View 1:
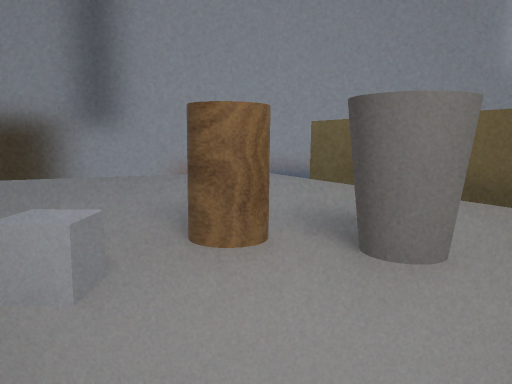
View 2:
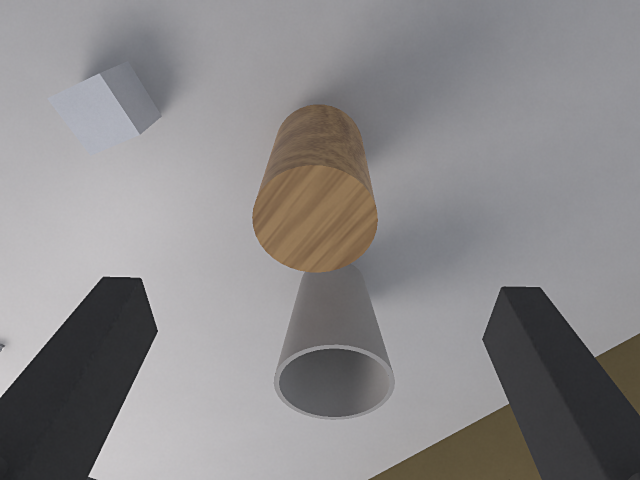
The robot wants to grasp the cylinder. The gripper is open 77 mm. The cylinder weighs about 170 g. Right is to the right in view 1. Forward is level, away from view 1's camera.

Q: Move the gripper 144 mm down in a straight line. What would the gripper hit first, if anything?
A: Nothing
